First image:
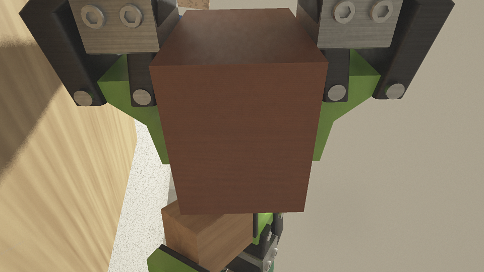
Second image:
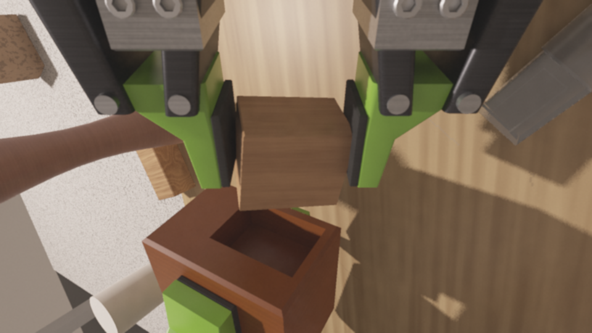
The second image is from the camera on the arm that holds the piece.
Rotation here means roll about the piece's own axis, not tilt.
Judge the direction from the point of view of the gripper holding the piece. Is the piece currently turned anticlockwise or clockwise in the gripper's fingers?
Anticlockwise
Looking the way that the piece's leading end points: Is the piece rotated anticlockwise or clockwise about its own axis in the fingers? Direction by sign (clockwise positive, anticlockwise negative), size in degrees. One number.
-11
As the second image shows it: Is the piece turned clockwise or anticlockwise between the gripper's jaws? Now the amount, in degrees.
Anticlockwise, 11°
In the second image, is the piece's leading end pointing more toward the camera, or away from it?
Away
